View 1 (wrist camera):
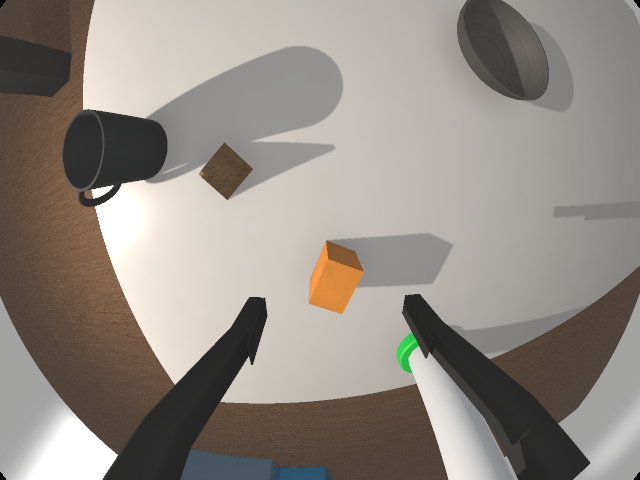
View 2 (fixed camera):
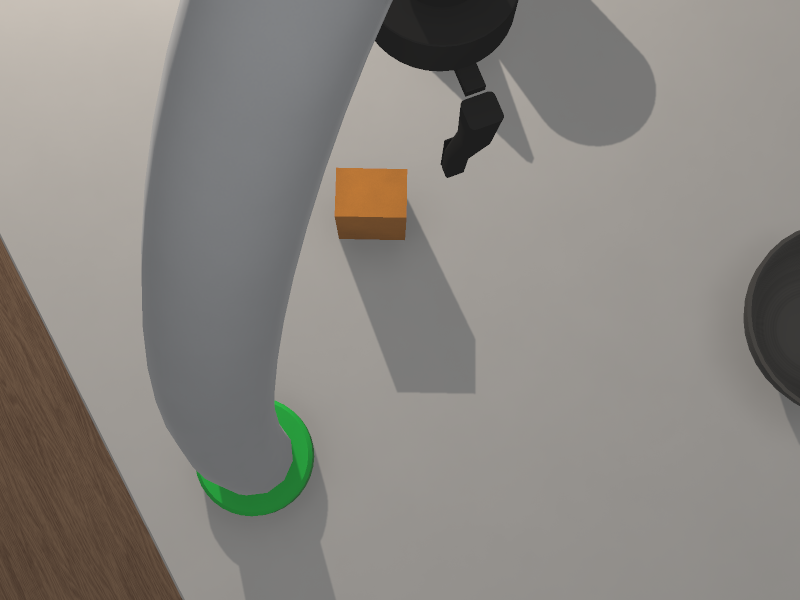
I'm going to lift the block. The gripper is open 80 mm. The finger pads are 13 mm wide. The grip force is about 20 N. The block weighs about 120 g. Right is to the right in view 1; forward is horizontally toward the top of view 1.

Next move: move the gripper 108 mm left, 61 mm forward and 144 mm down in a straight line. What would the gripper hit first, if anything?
Nothing
